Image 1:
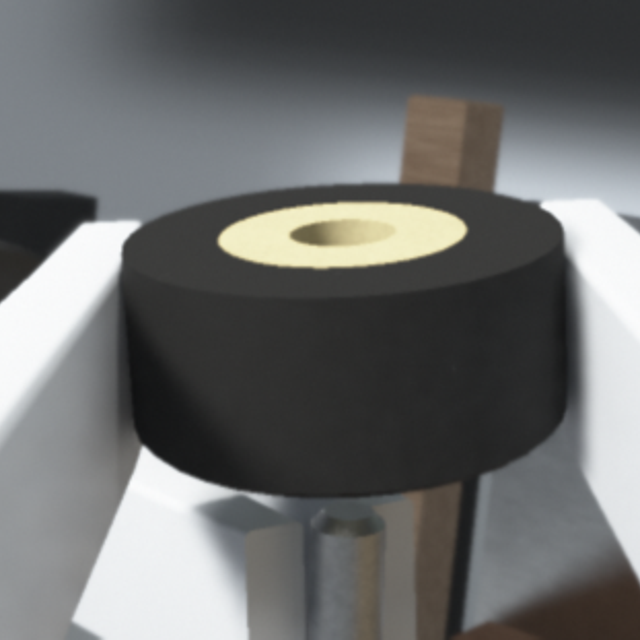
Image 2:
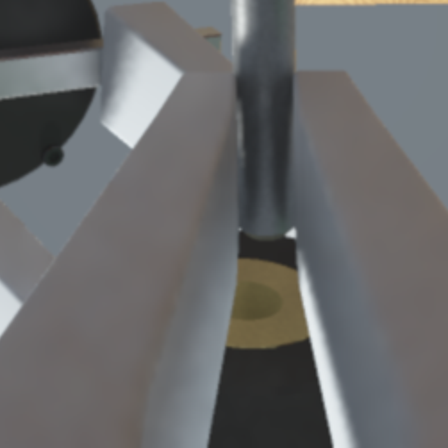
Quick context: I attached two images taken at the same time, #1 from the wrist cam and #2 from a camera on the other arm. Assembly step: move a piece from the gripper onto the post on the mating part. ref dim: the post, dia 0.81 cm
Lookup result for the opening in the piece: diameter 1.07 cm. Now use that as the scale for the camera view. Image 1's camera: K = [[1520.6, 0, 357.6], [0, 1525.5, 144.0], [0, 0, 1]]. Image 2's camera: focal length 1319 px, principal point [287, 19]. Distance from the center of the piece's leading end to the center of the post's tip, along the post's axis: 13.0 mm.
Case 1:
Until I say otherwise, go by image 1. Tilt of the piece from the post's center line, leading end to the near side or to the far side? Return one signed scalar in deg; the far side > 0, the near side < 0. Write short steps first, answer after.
Leading end at [350, 410]
10 mm back along its center line: [346, 316]
If it were straight, that would be at [353, 314]
The difference has a component of 1.6 px to the near side
At about 2.43 px/mm, that's 1.6 / 2.43 = 0.7 mm
Its back end leans asin(0.7 / 10) = 4° that way, so its leading end points to the far side
=> 4
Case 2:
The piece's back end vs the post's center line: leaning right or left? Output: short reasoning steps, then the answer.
Leading end at [350, 410]
10 mm back along its center line: [346, 316]
If it were straight, that would be at [353, 314]
The difference has a component of 6.6 px left
At about 9.93 px/mm, that's 6.6 / 9.93 = 0.7 mm
Its back end leans asin(0.7 / 10) = 4° that way, so its leading end points right
=> left
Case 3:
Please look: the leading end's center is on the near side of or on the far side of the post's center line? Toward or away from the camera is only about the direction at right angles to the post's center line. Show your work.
Image 1: leading end at [350, 410], post at [348, 510]
Image 2: leading end at [244, 299], post at [266, 231]
Let g be the gap along the axis, d the offset away from image 1's camera, and s the offset to the right in image 1
s ≈ 0.0 mm
In image 1 it looks 9.9 mm out along the axis: 0.93 g + 0.36 d = 9.9
In image 2 it looks -3.3 mm across the axis (right is positive): 0.52 d + 0.85 s = -3.3
Solving: g = 13.1 mm, d = -6.3 mm
=> near side
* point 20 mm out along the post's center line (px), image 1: [353, 328]
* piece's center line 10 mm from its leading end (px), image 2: [239, 362]
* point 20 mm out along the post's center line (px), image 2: [268, 364]
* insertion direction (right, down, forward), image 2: [-0.01, -0.96, -0.29]
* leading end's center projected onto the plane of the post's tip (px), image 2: [242, 214]
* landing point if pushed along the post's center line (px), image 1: [347, 533]
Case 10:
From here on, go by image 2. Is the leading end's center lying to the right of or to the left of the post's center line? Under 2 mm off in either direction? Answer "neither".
left
